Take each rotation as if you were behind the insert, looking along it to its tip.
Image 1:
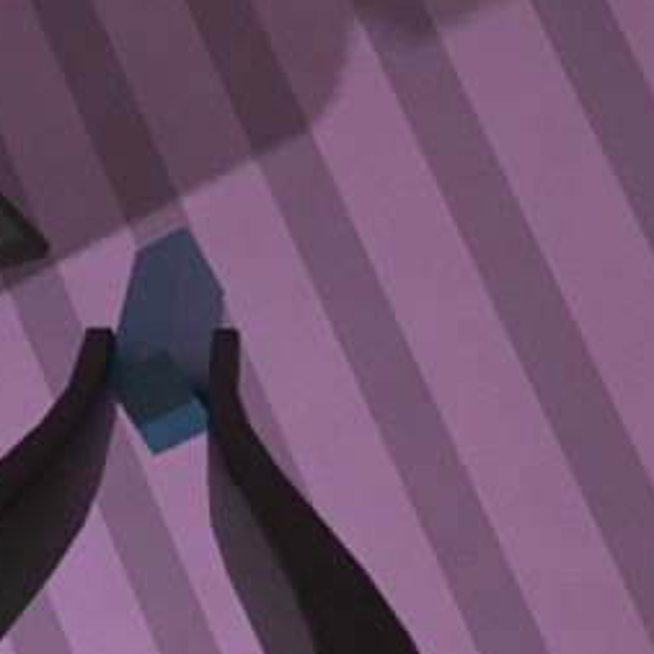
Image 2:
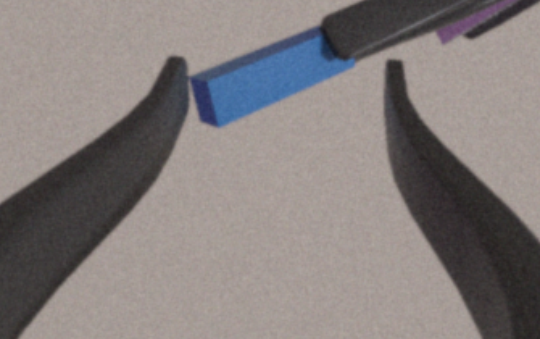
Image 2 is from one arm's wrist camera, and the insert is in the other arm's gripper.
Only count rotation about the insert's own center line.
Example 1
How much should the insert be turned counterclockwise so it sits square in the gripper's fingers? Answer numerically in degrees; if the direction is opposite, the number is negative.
-29
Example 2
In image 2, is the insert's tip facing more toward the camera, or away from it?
toward
